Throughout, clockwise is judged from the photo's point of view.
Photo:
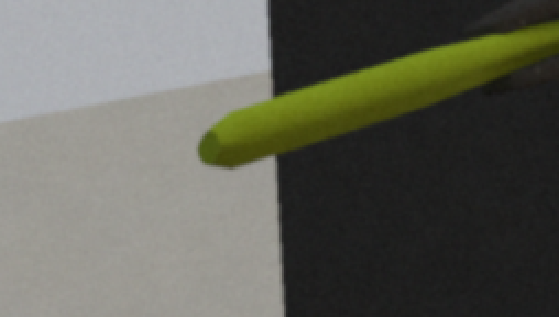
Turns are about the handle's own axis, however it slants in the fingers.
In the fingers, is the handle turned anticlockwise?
yes
